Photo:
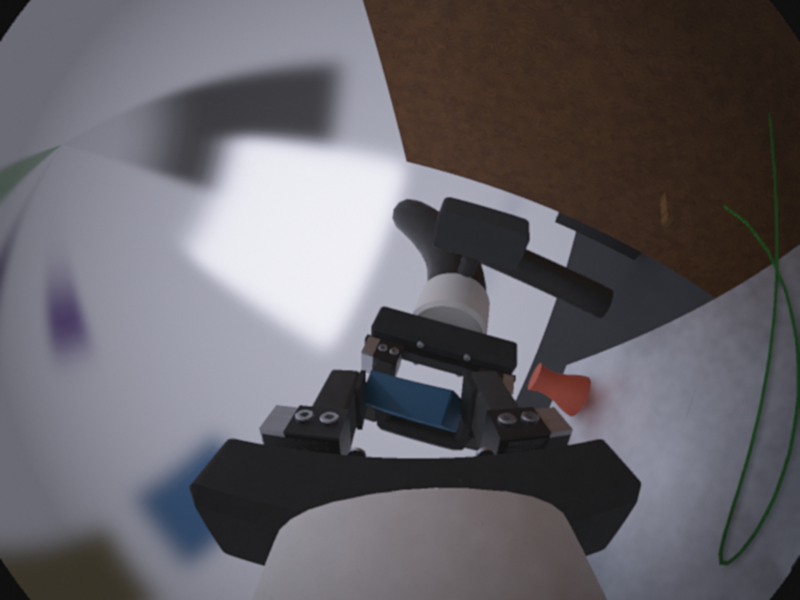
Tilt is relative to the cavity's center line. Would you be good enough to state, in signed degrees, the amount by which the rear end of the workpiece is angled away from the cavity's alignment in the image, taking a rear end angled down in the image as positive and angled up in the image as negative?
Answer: -2°

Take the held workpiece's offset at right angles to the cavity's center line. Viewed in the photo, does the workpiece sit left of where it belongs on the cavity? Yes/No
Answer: Yes

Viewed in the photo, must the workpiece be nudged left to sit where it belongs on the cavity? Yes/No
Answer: No

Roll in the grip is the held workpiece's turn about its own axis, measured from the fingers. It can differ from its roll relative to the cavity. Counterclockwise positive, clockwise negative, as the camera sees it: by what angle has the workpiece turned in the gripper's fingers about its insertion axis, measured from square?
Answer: -18°

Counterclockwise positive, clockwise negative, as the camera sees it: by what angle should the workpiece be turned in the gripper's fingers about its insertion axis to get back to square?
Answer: 18°

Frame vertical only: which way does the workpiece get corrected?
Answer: Toward the bottom

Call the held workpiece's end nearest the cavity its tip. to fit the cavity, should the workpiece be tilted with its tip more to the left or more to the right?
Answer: left

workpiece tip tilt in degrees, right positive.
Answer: 21
